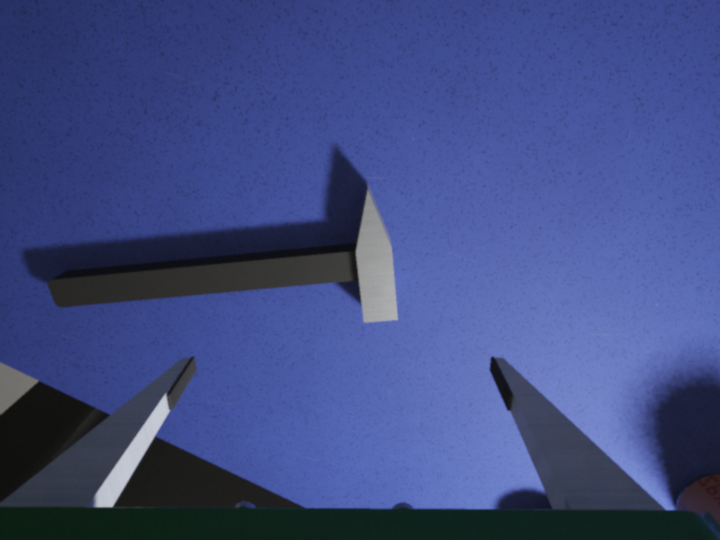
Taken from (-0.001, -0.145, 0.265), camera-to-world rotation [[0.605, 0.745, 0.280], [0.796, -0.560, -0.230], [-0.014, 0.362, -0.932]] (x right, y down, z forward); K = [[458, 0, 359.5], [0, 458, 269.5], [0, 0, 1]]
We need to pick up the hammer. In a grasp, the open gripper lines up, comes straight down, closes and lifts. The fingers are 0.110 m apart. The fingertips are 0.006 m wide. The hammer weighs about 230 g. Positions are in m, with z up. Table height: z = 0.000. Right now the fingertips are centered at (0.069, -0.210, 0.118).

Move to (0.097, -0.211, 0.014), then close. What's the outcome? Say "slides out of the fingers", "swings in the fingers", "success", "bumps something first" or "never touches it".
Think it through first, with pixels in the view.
Open fingertips: (286, 301) and (468, 300)
Their height above the table: 0.014 m
Way in: clear.
The fingers overlap it by 0.007 m from their tips.
Width at the pads: 0.020 m
Once gripped, the pads press on it about 5° from head-on.
Weight: about 230 g
Center of mass: (352, 266), 0.026 m horizontally from the middle of where it's gripped
The pads can hold that.
Answer: success
